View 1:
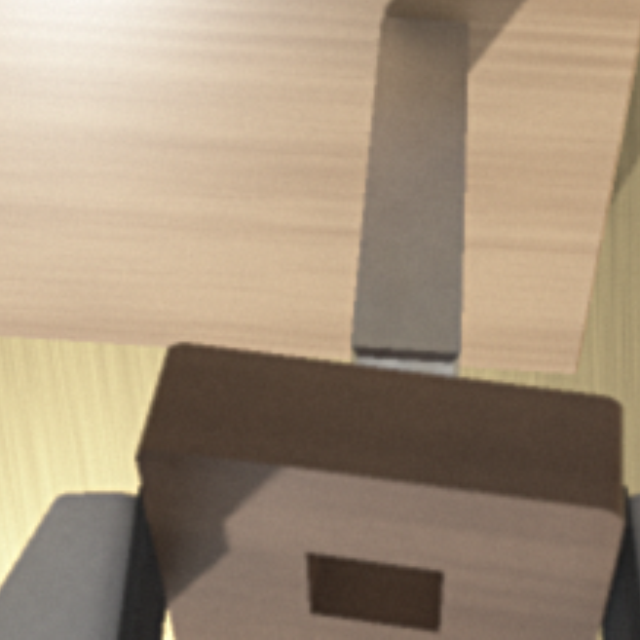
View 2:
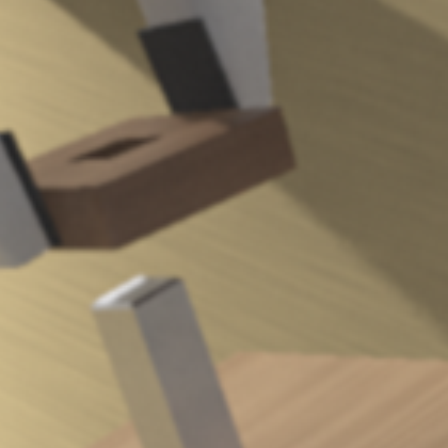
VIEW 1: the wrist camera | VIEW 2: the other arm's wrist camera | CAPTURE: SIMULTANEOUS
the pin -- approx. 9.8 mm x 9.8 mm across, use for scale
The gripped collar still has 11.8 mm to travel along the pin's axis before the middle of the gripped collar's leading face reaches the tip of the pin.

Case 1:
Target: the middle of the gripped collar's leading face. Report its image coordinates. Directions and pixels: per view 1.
(390, 484)
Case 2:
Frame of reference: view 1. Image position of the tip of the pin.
(404, 386)
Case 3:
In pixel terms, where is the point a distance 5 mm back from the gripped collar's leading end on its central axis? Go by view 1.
(381, 544)
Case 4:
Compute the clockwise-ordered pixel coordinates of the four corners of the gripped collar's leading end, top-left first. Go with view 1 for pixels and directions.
(164, 336), (626, 395), (581, 609), (202, 554)
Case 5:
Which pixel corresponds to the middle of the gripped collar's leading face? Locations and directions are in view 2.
(132, 209)
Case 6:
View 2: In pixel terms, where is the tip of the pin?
(134, 289)
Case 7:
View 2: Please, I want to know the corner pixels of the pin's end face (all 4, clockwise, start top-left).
(95, 301), (138, 277), (174, 276), (131, 302)
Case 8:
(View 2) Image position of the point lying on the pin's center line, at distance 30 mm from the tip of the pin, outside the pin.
(62, 90)
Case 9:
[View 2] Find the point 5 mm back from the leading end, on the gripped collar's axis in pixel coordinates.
(122, 174)
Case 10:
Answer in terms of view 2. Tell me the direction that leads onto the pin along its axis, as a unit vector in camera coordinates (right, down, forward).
[0.33, 0.92, 0.19]
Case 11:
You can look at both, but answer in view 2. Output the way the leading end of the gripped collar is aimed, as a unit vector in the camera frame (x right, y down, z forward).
[0.27, 0.95, 0.17]
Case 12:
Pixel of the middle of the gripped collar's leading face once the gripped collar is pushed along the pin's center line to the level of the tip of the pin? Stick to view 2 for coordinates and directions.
(160, 287)
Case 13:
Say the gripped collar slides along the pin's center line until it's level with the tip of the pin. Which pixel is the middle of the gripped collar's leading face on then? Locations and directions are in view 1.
(398, 354)
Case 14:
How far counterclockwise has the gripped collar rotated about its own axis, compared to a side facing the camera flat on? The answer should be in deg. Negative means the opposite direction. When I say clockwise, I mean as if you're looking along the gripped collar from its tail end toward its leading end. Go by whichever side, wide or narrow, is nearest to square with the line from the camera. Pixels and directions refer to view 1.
4
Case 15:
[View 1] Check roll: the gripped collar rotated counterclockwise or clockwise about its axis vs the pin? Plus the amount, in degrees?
counterclockwise, 1 degree
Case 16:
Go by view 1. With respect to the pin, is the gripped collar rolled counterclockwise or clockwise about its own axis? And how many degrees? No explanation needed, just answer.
counterclockwise, 1 degree
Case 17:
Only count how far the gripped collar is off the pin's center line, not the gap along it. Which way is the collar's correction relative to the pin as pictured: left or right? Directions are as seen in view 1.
Right
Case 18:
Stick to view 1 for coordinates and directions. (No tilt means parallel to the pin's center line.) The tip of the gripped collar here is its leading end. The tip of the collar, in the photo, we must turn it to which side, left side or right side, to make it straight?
left
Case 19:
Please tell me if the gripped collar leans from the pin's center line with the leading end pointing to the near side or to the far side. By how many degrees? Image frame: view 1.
far side, 1 degree
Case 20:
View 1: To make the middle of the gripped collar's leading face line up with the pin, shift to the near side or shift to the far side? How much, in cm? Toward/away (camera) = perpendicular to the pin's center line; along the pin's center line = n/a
far side, 0.52 cm
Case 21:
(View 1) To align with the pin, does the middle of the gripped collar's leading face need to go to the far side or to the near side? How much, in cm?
far side, 0.52 cm
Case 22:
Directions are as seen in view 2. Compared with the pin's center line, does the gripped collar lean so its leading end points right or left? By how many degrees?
left, 4 degrees
